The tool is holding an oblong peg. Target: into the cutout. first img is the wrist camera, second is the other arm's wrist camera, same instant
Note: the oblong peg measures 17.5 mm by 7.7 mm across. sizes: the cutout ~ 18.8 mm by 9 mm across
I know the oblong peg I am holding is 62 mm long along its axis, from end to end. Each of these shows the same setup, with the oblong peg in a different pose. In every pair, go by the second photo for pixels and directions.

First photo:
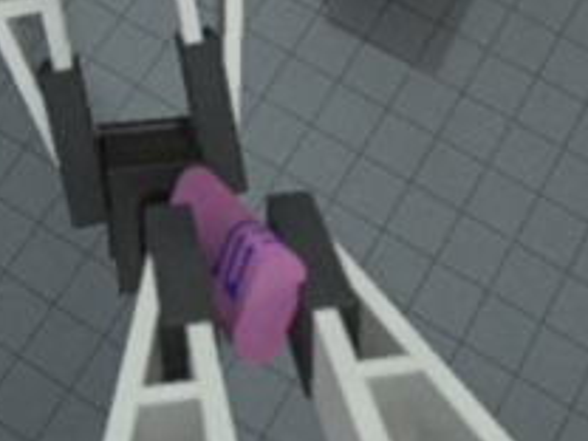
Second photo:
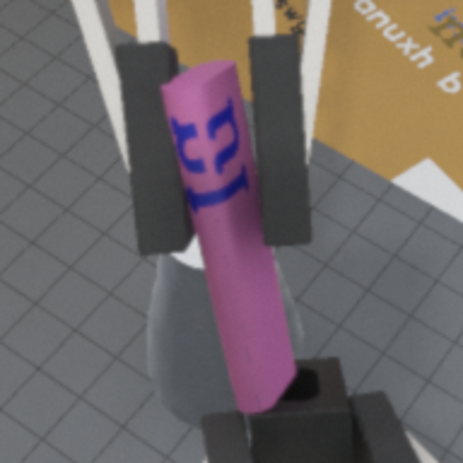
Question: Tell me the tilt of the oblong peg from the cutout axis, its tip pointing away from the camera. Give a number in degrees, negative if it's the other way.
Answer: +10
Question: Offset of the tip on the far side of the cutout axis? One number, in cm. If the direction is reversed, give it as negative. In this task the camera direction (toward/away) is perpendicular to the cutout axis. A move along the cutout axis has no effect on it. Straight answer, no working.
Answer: -0.6

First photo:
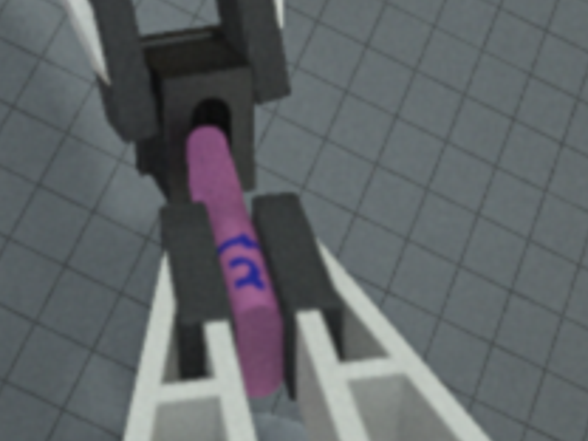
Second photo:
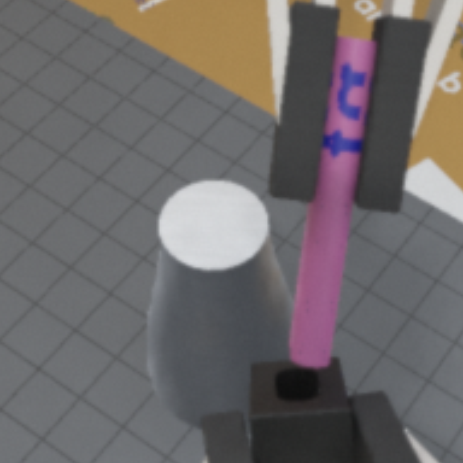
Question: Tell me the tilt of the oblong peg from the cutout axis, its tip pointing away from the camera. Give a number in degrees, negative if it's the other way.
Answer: -1
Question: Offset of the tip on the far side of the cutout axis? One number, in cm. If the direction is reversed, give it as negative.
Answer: +0.3

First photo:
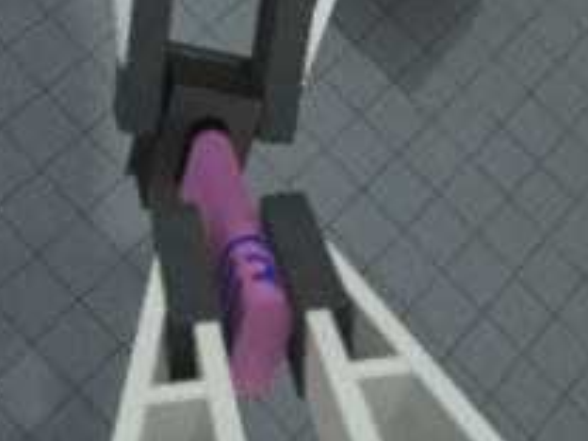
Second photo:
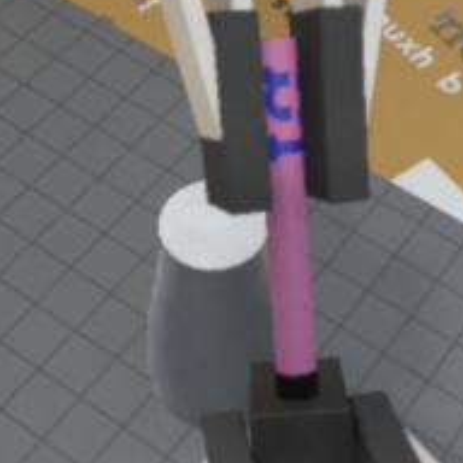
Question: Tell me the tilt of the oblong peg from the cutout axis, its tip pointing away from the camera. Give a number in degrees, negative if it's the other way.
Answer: 0
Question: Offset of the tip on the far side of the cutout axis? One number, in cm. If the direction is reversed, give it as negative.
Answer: 0.0
